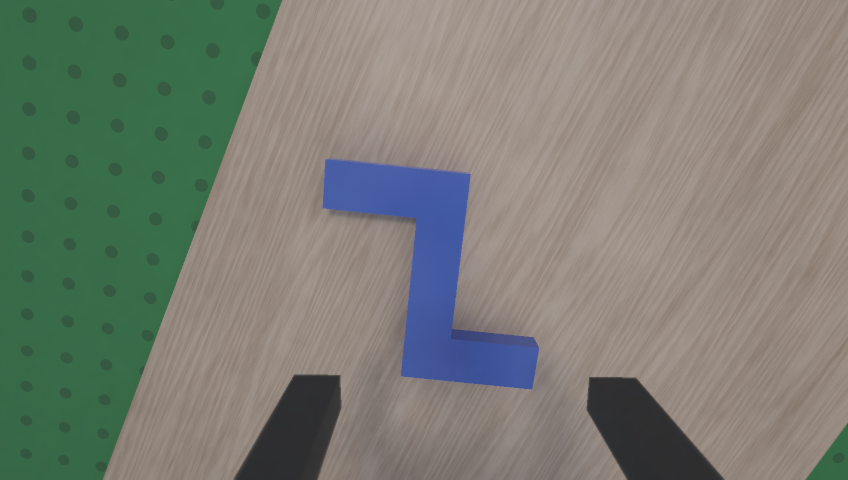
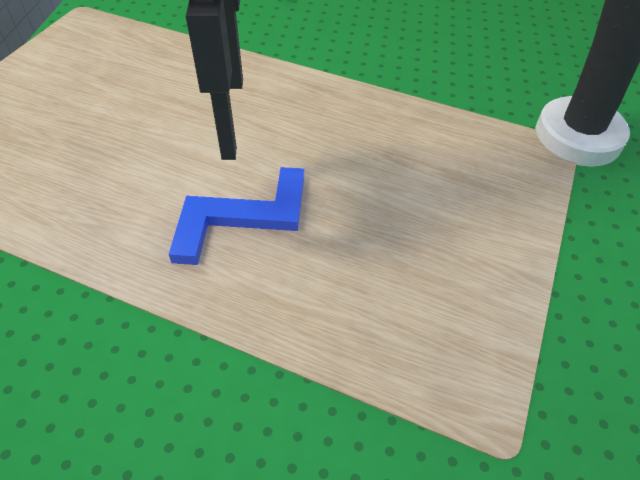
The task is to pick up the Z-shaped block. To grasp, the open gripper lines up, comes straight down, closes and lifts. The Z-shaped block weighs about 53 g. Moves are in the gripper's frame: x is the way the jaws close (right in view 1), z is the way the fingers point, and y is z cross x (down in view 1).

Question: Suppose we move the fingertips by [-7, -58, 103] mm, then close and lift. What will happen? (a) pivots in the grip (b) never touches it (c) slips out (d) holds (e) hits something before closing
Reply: e

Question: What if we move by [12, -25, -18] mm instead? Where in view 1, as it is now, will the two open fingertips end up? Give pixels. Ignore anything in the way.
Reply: [374, 336] and [671, 338]

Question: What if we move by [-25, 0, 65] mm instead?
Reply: [311, 309] and [477, 311]

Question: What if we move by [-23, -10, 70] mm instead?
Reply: [317, 283] and [481, 284]

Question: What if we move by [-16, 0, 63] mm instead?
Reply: [331, 311] and [499, 312]
